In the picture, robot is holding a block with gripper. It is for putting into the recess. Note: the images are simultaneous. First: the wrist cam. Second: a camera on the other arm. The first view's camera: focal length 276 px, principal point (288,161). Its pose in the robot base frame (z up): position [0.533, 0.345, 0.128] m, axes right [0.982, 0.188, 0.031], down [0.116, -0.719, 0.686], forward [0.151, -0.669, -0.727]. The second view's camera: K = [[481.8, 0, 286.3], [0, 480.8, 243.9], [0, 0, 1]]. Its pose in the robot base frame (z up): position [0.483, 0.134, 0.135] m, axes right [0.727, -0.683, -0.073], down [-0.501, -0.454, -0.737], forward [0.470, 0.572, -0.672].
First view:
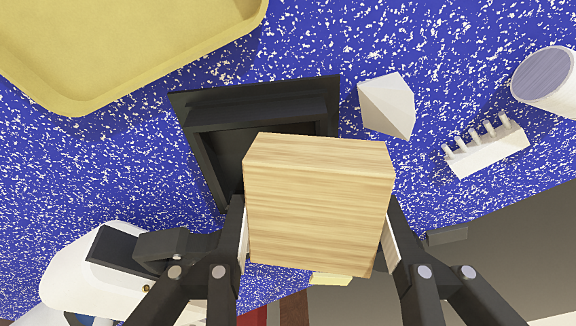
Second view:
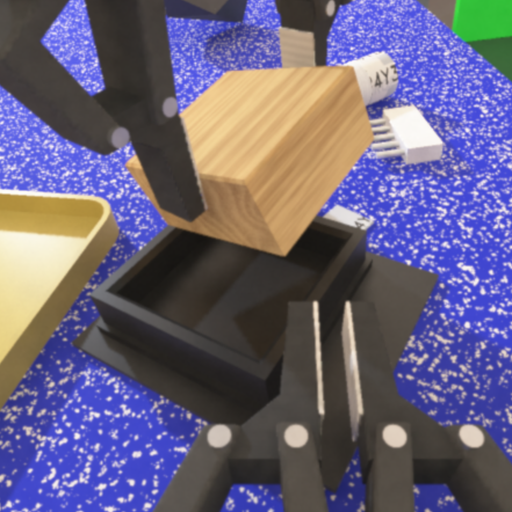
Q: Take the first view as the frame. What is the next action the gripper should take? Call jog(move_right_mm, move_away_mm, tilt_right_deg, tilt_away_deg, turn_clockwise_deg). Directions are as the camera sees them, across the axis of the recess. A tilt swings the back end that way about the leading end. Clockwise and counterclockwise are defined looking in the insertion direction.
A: jog(-26.3, 2.2, 10, 13, -6)
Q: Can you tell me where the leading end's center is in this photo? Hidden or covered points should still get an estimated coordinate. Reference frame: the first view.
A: (316,186)
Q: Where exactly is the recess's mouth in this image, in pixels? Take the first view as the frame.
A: (265,171)
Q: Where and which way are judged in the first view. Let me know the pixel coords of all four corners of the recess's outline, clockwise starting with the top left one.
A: (197,135), (315,124), (318,199), (227,207)
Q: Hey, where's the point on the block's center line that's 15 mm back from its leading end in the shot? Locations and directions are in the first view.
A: (314,205)
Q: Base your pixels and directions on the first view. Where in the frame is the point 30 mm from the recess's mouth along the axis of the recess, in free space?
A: (263,216)
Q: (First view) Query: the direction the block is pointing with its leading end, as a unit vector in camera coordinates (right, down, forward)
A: [0.15, -0.50, 0.85]
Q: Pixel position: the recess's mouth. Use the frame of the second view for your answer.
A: (233,261)
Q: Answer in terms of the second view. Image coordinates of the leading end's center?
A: (269,184)
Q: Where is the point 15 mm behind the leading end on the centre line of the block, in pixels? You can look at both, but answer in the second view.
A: (252,150)
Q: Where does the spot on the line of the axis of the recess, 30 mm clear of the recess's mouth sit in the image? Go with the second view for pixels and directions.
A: (219,189)
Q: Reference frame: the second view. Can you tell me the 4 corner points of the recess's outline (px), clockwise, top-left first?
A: (113,289), (216,194), (345,235), (258,356)
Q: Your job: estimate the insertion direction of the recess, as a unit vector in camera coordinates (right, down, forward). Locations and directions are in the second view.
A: [0.07, 0.74, 0.67]
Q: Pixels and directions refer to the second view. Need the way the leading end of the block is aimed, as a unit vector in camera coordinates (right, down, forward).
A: [0.36, 0.68, 0.64]
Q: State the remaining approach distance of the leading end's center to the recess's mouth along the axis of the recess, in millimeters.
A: 14.5 mm
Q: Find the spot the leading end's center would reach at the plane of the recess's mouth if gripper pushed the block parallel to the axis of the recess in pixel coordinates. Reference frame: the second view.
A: (272,216)
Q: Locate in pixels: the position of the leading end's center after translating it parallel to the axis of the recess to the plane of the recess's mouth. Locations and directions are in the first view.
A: (313,166)
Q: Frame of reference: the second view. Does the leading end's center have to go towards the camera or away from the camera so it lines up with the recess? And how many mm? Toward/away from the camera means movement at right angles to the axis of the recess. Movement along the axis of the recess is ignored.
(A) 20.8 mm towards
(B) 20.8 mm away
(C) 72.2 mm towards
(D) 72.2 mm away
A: A
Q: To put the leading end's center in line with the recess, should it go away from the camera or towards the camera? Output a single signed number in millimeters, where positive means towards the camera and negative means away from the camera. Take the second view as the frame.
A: 20.8
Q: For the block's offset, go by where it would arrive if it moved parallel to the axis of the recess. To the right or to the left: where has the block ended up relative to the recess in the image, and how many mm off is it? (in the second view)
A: To the right, 16.2 mm
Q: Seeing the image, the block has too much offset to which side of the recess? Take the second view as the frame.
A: The right
